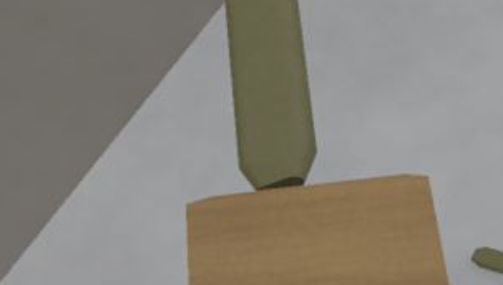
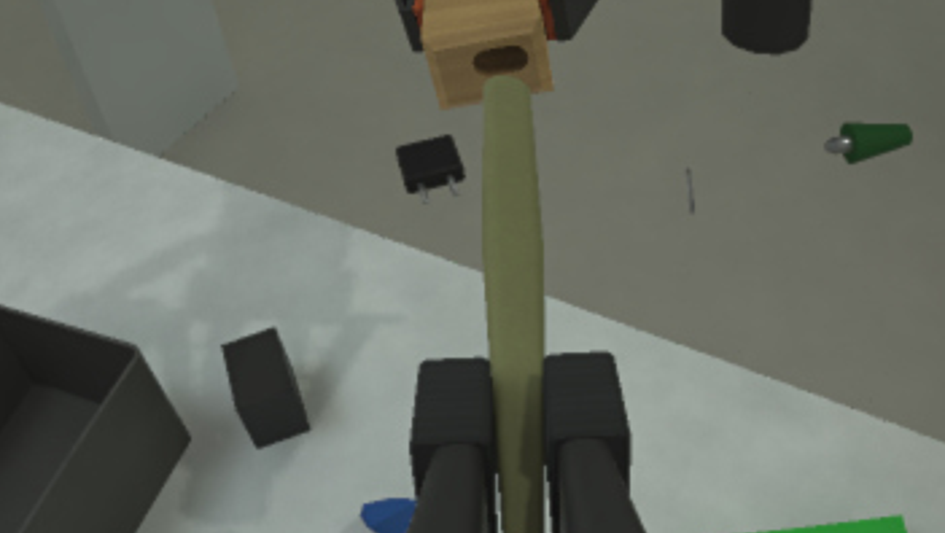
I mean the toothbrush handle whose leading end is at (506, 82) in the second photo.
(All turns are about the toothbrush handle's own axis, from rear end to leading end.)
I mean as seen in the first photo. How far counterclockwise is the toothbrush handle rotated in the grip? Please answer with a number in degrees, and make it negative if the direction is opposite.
14
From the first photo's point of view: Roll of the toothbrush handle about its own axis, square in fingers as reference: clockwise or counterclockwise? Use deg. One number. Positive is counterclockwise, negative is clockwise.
14
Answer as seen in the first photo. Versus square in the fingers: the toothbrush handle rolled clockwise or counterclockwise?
Counterclockwise
